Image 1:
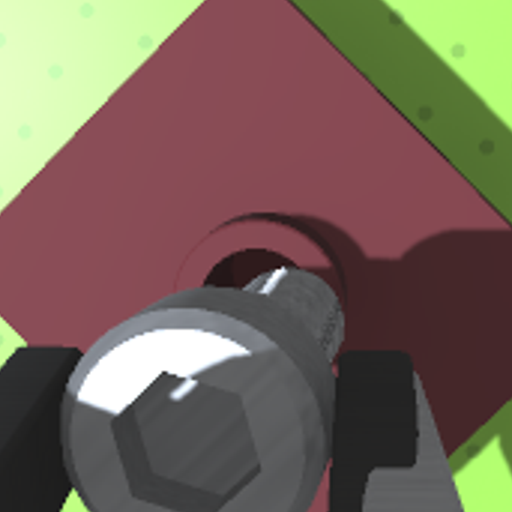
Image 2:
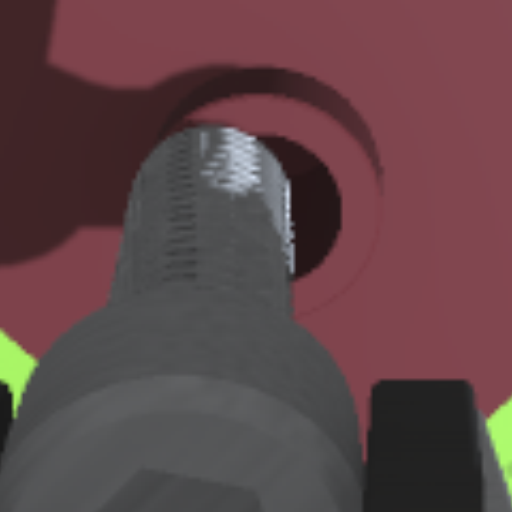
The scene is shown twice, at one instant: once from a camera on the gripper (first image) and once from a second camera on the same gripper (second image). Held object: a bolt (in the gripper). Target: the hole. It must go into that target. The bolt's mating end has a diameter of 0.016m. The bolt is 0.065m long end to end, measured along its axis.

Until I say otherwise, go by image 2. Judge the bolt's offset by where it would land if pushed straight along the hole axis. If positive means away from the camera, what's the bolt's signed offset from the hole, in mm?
-0.8 mm
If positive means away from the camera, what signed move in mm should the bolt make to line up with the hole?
+0.8 mm
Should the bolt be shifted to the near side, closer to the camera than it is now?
No
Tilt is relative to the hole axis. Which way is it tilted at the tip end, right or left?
left
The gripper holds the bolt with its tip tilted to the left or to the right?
The tip is tilted to the left.
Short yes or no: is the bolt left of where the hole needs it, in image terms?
Yes
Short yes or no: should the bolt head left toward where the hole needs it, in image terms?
No
